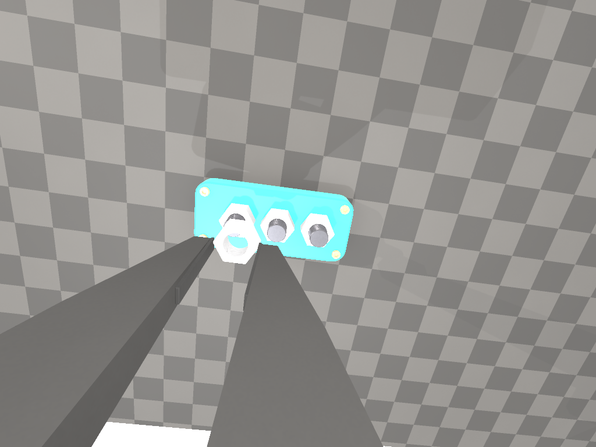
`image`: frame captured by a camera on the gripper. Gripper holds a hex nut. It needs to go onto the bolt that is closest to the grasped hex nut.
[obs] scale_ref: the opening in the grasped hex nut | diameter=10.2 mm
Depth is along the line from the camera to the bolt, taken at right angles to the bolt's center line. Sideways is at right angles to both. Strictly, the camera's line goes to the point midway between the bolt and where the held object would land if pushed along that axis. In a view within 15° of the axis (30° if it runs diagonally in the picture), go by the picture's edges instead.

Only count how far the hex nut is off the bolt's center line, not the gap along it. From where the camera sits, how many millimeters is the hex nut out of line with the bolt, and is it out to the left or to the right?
5 mm, to the right

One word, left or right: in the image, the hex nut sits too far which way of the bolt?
right

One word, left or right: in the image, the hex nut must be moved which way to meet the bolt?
left

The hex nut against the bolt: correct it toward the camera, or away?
away
